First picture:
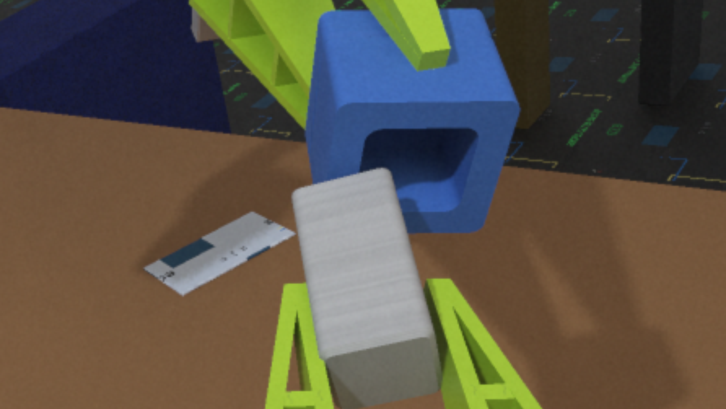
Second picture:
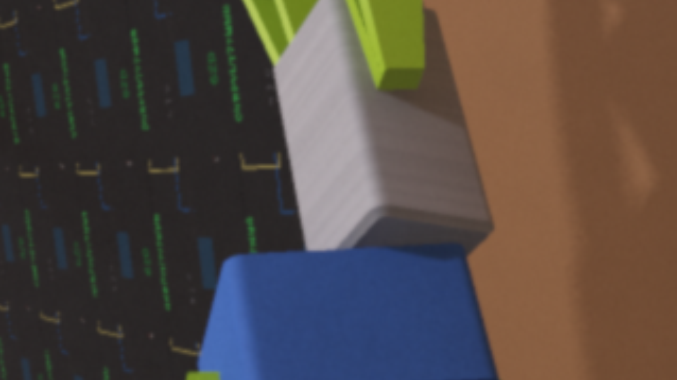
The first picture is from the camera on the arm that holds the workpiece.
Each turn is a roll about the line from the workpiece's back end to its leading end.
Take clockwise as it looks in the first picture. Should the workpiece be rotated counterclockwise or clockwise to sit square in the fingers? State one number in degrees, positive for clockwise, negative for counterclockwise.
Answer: 17
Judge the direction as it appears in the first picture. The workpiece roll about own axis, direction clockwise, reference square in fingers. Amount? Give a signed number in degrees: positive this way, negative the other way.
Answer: -17
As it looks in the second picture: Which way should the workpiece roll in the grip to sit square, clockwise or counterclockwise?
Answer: counterclockwise
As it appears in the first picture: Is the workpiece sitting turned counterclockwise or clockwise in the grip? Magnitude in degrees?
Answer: counterclockwise, 17°
